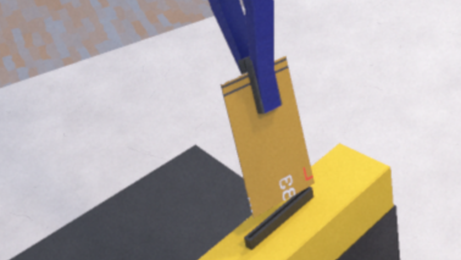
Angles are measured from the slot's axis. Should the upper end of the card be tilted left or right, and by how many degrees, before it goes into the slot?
Right, 3 degrees
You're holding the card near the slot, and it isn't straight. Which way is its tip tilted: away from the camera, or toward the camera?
toward
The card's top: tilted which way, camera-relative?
Away from the camera.
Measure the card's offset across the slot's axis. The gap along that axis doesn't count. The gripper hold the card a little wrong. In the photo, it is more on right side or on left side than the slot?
Right side
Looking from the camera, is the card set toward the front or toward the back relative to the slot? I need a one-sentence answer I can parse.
It is set toward the back.
